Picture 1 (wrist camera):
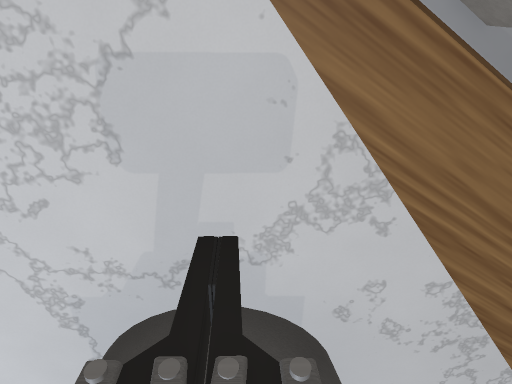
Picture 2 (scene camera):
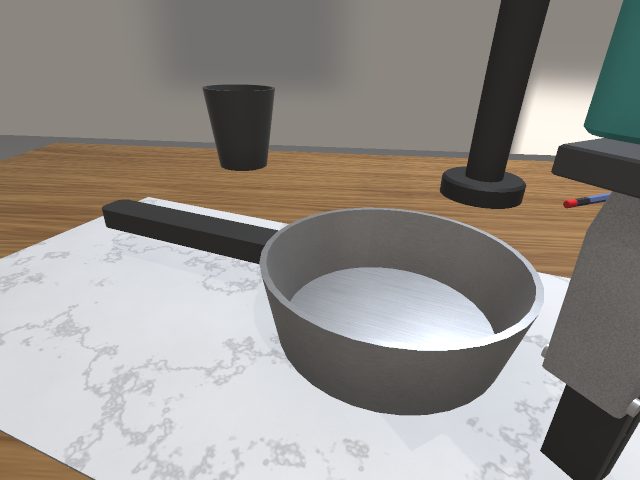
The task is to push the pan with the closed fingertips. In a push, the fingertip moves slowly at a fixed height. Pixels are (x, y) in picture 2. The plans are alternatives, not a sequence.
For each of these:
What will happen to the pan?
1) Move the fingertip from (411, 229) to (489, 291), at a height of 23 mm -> It slides, and turns clockwise by about 35° (seen from above).
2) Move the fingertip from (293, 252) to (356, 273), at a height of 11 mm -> It slides, and turns clockwise by about 15° (seen from above).
